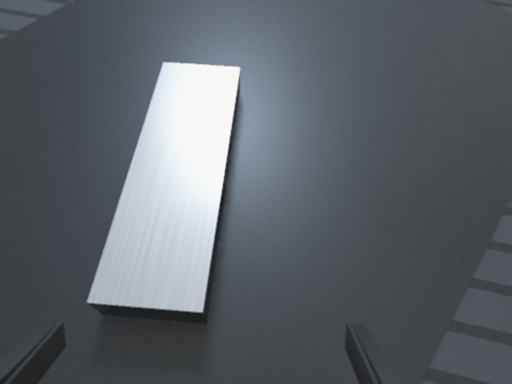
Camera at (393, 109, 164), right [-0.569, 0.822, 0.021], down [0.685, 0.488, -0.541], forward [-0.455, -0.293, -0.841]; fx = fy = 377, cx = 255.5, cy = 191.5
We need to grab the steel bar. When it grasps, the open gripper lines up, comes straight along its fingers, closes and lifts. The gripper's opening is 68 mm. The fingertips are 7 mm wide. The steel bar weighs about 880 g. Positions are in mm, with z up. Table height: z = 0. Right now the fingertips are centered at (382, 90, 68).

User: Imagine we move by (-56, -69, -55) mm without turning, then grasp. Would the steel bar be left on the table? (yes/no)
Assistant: no
